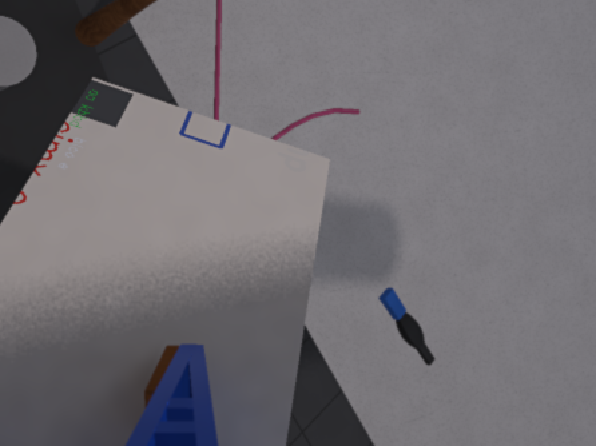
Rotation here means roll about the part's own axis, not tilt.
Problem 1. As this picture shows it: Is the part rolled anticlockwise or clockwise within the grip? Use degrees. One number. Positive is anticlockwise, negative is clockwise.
-20
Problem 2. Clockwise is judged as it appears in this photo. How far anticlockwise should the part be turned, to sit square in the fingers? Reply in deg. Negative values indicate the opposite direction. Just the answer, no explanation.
+20
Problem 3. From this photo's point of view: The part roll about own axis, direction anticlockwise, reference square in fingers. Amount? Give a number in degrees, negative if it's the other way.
-20
